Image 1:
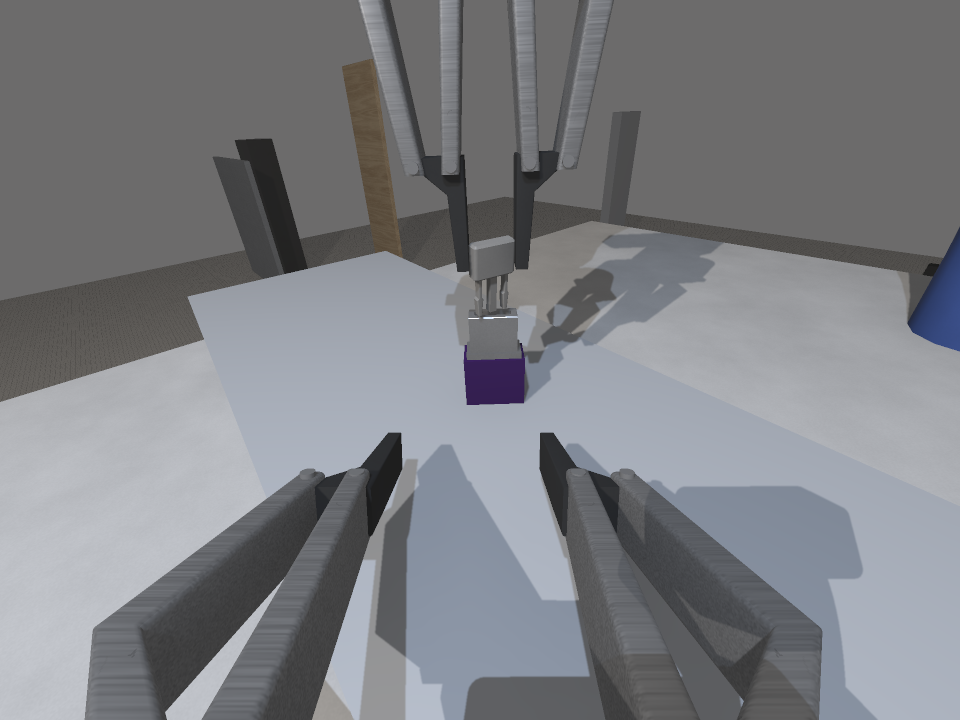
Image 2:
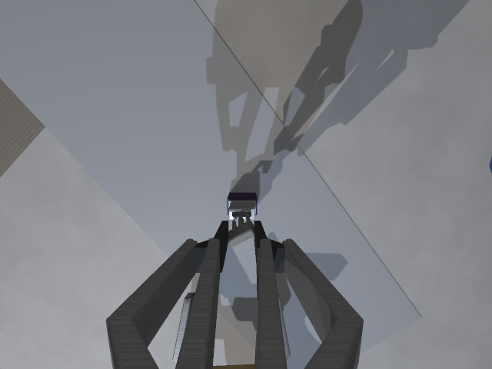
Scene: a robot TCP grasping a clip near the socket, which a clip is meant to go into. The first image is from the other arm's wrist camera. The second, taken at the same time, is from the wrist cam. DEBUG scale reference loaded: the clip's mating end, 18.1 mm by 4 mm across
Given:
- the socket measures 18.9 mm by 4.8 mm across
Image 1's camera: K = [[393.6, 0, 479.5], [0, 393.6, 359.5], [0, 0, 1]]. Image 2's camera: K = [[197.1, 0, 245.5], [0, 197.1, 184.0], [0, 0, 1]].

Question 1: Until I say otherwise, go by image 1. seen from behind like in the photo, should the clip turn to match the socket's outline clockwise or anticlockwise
clockwise

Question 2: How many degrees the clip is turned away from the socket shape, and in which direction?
28° counterclockwise

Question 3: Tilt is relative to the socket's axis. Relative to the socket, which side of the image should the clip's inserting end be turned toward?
Right

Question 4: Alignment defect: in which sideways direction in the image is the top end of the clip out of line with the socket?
Right

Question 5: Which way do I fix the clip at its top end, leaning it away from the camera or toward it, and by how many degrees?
Away from the camera, 6°

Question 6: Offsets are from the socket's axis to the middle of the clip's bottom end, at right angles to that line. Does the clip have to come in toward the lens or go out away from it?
out

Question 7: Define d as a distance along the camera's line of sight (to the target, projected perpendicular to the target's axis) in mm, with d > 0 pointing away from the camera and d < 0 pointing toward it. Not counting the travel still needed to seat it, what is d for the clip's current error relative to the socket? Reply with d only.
-2.8

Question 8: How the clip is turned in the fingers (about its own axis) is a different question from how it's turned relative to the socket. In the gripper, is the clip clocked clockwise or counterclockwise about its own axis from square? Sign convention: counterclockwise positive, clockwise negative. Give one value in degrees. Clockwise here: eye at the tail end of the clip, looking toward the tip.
28
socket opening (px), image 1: (492, 312)
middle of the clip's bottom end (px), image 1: (491, 310)
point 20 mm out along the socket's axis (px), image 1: (491, 275)
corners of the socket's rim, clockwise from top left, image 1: (474, 311), (510, 310), (511, 314), (474, 315)
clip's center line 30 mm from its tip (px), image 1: (492, 254)
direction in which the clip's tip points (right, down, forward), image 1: [0.00, 0.80, 0.61]
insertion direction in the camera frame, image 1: [0.04, 0.85, 0.52]
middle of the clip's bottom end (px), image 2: (240, 217)
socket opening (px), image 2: (241, 214)
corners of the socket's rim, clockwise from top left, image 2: (232, 211), (251, 211), (251, 216), (232, 216)
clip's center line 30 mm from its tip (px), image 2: (241, 234)
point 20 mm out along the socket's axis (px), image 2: (241, 222)
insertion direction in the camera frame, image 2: [0.00, -0.19, 0.98]
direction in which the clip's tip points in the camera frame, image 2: [-0.04, -0.29, 0.96]
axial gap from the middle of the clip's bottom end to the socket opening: 2.6 mm
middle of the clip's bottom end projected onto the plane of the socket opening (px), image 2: (241, 217)
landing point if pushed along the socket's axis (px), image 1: (491, 315)

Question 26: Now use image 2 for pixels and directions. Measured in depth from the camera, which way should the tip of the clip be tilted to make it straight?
Away from the camera
